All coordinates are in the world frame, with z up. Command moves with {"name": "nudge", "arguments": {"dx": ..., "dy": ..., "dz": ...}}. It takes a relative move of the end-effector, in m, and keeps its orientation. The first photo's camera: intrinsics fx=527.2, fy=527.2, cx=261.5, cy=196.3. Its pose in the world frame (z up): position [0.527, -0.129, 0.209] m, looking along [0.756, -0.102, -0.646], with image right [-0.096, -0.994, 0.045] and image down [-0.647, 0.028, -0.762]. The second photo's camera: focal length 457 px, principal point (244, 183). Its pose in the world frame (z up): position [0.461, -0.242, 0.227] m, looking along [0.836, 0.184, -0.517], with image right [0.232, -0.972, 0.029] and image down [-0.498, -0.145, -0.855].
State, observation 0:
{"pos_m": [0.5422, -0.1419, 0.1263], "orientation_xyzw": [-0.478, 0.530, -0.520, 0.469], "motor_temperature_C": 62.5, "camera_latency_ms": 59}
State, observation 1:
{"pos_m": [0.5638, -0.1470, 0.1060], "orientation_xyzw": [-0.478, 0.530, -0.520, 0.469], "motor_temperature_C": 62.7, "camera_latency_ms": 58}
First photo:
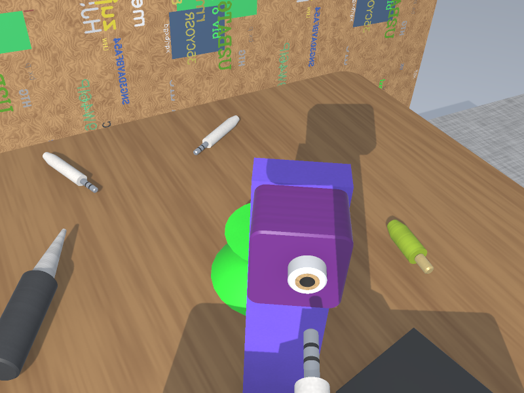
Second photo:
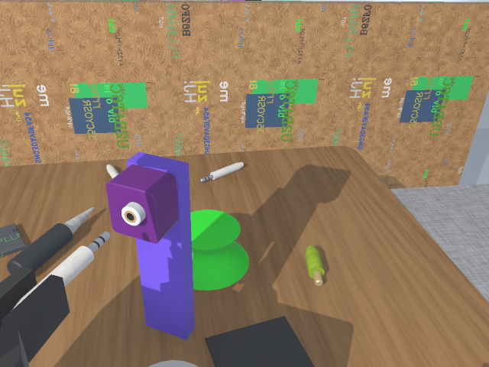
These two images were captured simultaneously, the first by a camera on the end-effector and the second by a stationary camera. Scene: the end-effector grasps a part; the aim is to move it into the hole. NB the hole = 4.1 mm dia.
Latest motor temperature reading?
62.7 C

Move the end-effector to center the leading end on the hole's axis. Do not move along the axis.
{"name": "nudge", "arguments": {"dx": 0.0001, "dy": 0.0004, "dz": -0.0021}}

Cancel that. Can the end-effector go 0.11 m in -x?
{"name": "nudge", "arguments": {"dx": -0.1100, "dy": 0.0000, "dz": 0.0000}}

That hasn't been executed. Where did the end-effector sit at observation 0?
[0.5422, -0.1419, 0.1263]
